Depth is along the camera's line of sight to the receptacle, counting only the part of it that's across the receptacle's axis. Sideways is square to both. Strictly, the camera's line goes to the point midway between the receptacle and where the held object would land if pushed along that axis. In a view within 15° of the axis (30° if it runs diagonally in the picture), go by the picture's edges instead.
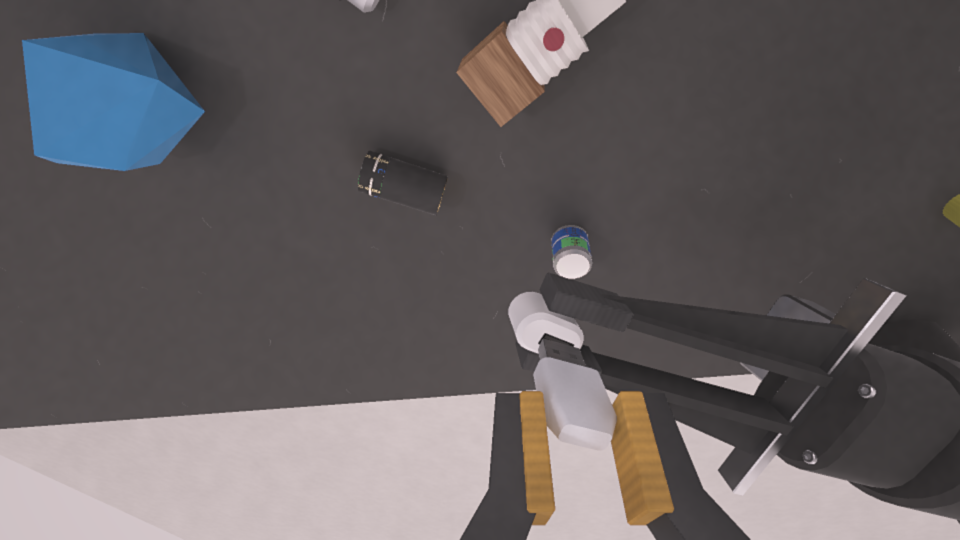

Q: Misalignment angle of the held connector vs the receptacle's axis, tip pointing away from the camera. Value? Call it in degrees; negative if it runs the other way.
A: 3
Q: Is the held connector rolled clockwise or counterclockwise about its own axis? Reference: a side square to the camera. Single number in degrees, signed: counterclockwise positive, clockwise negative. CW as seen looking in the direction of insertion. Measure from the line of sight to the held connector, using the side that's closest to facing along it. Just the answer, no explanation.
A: -36
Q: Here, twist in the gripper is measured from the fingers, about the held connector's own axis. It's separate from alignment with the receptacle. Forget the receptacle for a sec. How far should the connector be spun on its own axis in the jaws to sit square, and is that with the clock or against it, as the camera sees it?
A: 17 degrees against the clock
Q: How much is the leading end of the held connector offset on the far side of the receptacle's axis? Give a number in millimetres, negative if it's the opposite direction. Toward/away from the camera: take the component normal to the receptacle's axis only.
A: -9
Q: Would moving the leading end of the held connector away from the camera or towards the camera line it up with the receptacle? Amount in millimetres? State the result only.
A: 9 mm away
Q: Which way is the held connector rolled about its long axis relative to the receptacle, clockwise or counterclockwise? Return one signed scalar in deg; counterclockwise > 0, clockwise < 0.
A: 10
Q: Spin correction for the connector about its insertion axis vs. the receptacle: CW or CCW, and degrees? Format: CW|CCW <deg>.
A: CW 10
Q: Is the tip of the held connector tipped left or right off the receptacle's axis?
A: Right
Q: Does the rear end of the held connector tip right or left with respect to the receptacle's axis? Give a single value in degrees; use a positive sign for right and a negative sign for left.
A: -5
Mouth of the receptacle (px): (556, 344)
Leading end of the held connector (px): (558, 348)
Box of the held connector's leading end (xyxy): [537, 337, 579, 359]
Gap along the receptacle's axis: 13 mm
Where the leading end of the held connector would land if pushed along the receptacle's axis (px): (547, 325)
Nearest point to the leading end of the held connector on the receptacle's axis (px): (568, 368)
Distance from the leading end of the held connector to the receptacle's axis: 9 mm
